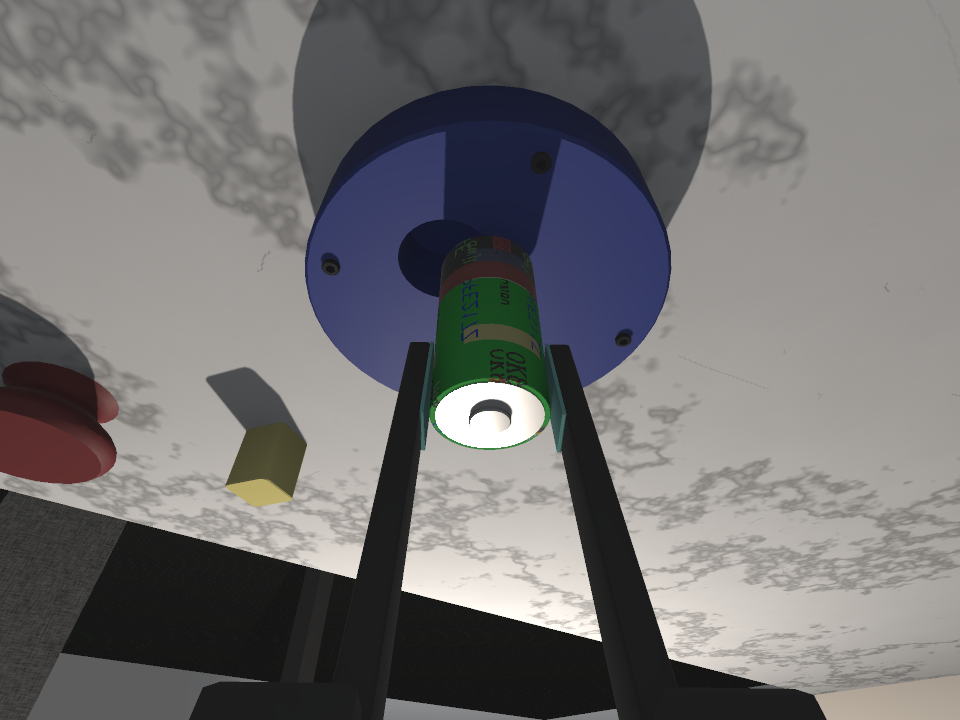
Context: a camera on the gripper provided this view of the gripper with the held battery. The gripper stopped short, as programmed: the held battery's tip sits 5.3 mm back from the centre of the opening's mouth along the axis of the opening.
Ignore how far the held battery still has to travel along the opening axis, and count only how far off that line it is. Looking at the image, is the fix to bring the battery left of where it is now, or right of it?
The fix is to bring it left.
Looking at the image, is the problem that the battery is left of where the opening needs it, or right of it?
It's right of it.
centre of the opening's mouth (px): (445, 261)
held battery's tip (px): (487, 274)
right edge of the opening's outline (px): (493, 263)
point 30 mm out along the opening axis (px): (440, 334)
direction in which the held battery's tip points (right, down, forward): [0.01, -0.73, 0.69]
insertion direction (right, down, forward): [0.01, -0.73, 0.69]
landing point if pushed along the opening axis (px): (486, 263)
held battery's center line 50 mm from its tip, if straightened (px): (489, 418)
